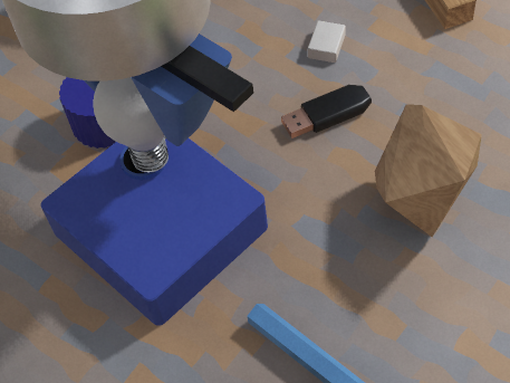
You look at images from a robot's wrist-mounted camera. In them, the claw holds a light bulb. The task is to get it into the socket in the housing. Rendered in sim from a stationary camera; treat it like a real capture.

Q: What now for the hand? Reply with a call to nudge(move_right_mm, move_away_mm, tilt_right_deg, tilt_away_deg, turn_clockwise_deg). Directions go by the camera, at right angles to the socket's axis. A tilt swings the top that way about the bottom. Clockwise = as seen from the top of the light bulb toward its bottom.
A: nudge(-3.1, 2.8, 0, 0, 0)
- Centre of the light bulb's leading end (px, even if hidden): (150, 158)
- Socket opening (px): (143, 157)
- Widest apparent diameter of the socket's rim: 40 px
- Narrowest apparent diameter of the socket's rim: 32 px
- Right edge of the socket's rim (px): (162, 151)
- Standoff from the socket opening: 1.1 mm
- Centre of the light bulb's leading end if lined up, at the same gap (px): (142, 155)
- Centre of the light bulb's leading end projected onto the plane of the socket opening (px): (151, 160)
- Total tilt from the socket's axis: 0.3°
